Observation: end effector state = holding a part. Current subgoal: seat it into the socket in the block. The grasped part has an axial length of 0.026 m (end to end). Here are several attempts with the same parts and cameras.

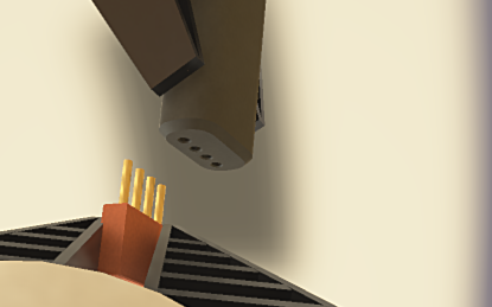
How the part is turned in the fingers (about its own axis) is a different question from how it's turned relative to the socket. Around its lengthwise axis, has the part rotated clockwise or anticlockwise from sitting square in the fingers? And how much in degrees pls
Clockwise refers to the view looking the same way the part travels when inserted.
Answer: 28° anticlockwise
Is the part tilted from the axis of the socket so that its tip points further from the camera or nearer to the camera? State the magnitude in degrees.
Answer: 0°
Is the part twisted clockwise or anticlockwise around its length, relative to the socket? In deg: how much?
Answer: 6° clockwise
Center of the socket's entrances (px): (201, 153)
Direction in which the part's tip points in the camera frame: [0.09, -0.98, 0.15]

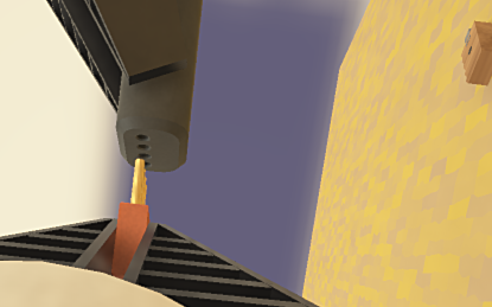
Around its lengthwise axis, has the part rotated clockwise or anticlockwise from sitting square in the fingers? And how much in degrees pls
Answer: 0°
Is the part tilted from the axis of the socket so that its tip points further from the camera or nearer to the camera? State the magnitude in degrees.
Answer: 0°
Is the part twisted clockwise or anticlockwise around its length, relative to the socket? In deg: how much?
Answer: 0°
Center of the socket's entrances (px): (144, 151)
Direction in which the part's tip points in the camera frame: [0.09, -0.98, 0.15]
